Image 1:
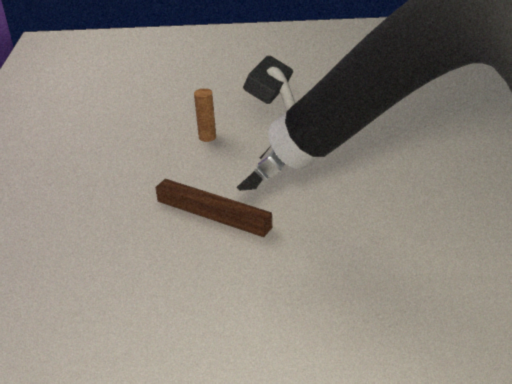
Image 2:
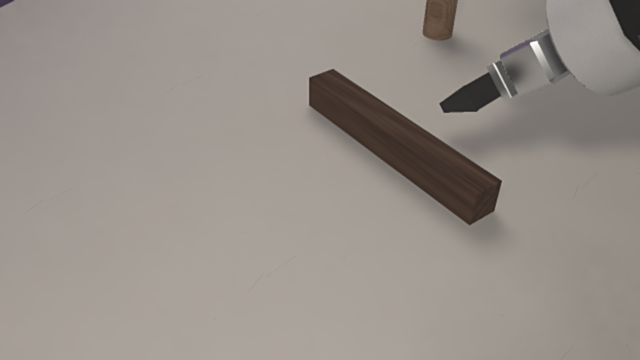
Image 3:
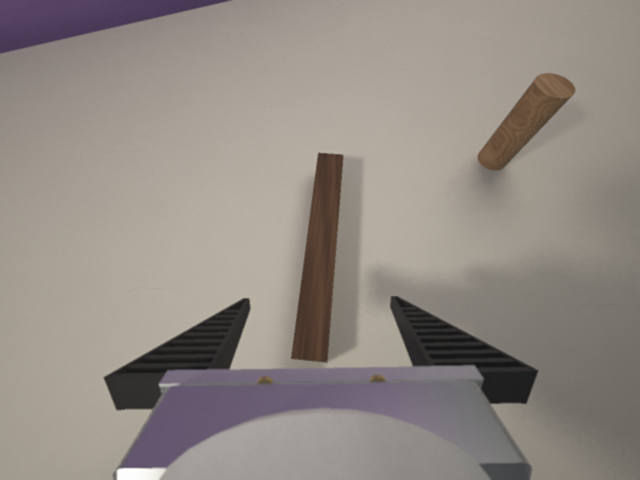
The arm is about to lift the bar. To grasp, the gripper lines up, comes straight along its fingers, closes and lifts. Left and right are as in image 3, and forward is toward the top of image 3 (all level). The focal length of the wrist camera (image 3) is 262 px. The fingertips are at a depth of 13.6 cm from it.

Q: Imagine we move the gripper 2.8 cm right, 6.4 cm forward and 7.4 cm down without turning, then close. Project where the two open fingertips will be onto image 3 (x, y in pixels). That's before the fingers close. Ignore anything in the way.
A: (310, 247) and (393, 245)

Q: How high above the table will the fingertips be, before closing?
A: 1.7 cm

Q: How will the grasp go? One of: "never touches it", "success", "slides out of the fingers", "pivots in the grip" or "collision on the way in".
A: collision on the way in

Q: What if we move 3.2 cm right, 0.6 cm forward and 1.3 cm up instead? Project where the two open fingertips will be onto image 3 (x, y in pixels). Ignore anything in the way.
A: (311, 286) and (462, 283)

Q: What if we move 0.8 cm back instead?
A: (248, 319) and (392, 317)

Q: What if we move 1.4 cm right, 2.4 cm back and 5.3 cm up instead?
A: (245, 349) and (489, 346)

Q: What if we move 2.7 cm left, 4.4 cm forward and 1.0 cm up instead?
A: (206, 220) and (337, 218)
